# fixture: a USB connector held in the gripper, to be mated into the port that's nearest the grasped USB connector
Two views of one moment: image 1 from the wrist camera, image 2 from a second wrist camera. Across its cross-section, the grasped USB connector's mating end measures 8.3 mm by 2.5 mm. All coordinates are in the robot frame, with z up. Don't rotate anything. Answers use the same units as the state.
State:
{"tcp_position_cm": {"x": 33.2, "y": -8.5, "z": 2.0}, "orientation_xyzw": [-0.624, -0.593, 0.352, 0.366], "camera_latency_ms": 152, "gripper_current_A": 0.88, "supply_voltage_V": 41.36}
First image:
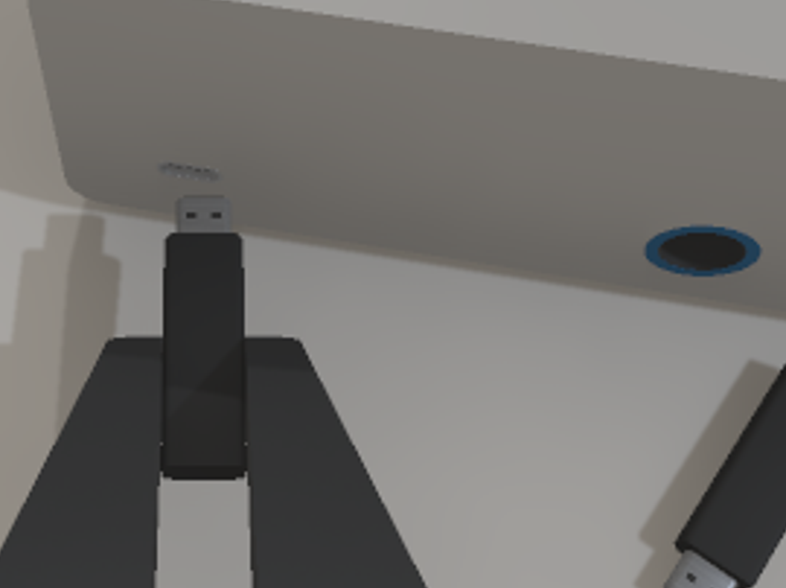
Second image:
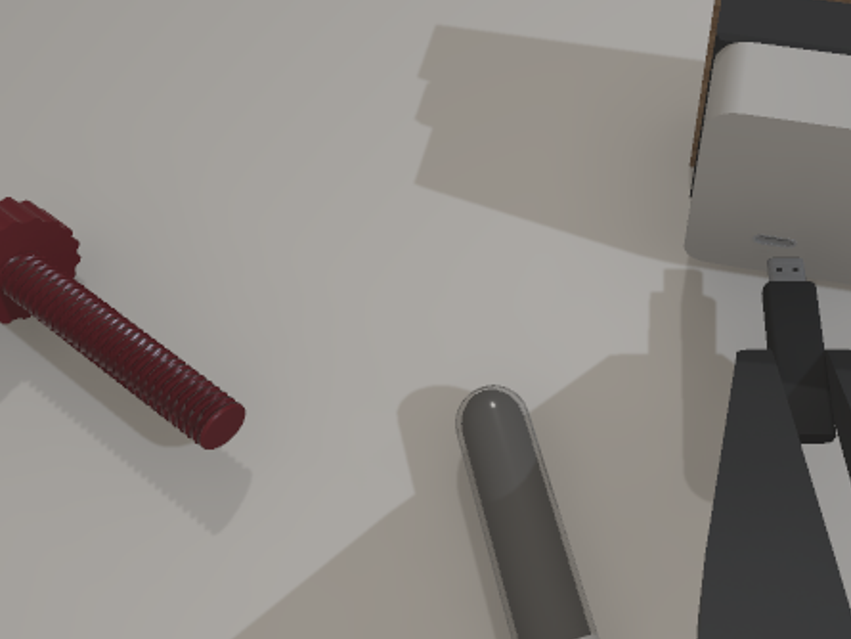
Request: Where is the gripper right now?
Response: {"x": 33.2, "y": -8.5, "z": 2.0}
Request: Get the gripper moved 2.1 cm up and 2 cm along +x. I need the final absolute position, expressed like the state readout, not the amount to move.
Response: {"x": 35.2, "y": -8.5, "z": 4.1}
